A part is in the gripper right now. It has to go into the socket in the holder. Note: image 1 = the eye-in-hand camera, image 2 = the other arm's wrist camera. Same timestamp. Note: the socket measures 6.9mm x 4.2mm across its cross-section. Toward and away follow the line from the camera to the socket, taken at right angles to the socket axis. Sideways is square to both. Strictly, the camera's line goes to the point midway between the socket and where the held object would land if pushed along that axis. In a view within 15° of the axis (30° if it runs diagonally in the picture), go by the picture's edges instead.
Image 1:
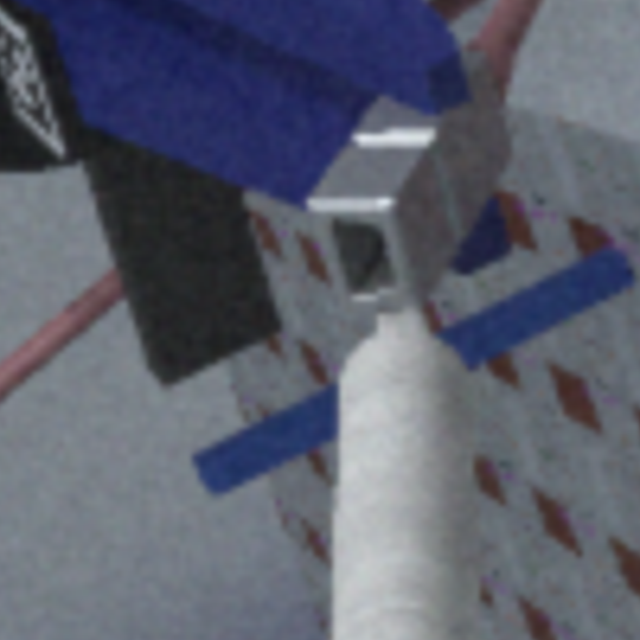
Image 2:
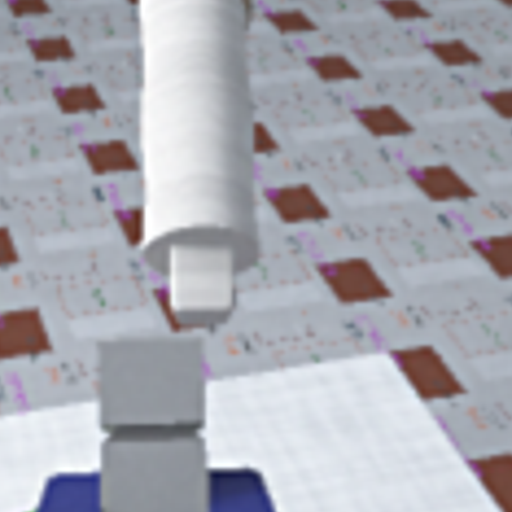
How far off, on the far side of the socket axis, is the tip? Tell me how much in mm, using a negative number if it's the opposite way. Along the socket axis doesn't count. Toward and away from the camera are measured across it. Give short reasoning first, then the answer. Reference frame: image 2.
Image 2: tip at [203, 317], socket at [150, 341]
Image 1: tip at [408, 340], socket at [363, 259]
Let g be the gap along the axis, d the offset away from image 2's camera, and s the offset to the right in image 2
s ≈ 5.3 mm
In image 2 it looks 2.2 mm out along the axis: 0.99 g - 0.17 d = 2.2
In image 1 it looks 6.1 mm across the axis (right is positive): 0.77 d + 0.64 s = 6.1
Solving: g = 2.8 mm, d = 3.5 mm
Answer: 3.5
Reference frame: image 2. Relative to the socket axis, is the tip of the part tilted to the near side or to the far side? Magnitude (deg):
21° to the near side
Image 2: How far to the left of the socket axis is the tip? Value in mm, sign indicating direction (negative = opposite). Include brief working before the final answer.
Tip at [203, 317], socket at [150, 341]
Gap along the axis ≈ 2.8 mm
Pushed straight in, it lands at [204, 345]
Its miss has a component of 54.1 px right
Scale that way ≈ 10.3 px/mm
Offset = 54.1 / 10.3 = 5.3 mm
Answer: -5.3
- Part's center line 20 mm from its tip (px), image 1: [407, 512]
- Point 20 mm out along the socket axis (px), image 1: [258, 425]
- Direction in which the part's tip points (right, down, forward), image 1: [-0.01, -0.36, 0.93]
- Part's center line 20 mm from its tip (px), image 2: [198, 151]
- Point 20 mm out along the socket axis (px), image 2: [144, 135]
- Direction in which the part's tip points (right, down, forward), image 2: [0.02, 0.92, -0.40]
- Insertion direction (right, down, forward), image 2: [0.03, 1.00, -0.05]
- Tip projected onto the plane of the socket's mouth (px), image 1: [421, 318]
